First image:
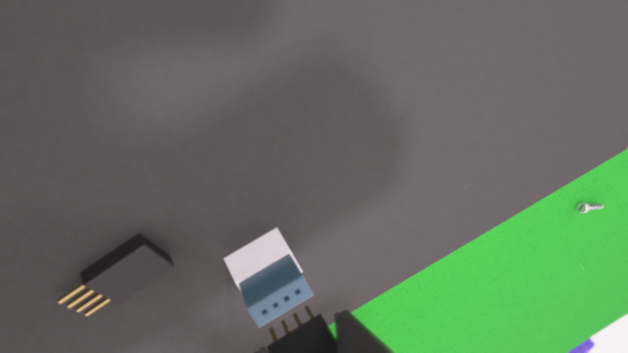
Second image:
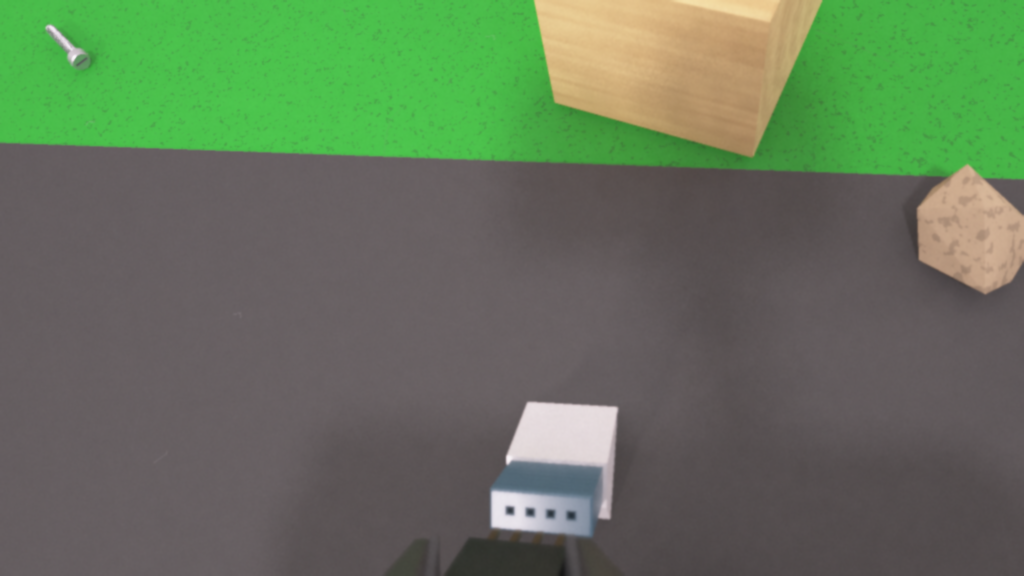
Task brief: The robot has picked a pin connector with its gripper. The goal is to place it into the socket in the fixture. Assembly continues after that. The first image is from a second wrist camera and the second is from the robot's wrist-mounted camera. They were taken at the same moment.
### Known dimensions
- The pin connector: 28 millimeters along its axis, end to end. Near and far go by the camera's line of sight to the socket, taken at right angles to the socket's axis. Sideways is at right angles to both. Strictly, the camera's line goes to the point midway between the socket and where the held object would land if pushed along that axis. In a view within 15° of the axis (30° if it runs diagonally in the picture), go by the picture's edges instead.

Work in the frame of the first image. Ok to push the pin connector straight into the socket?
Yes. It's lined up and straight, so slide it straight in.

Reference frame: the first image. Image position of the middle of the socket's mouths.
(281, 302)

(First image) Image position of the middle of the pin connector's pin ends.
(289, 318)

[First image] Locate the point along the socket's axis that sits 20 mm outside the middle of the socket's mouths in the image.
(299, 340)

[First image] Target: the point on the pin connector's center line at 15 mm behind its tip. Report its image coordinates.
(304, 349)

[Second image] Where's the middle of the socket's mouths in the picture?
(540, 513)

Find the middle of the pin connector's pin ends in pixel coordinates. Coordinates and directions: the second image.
(529, 533)

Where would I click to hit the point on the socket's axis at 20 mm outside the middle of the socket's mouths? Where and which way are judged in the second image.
(516, 561)

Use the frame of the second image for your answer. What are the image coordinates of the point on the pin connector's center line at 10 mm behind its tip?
(516, 558)

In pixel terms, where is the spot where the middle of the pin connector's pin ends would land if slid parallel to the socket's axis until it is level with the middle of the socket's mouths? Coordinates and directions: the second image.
(539, 512)

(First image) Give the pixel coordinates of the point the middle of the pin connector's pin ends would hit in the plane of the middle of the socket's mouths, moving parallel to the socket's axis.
(281, 302)
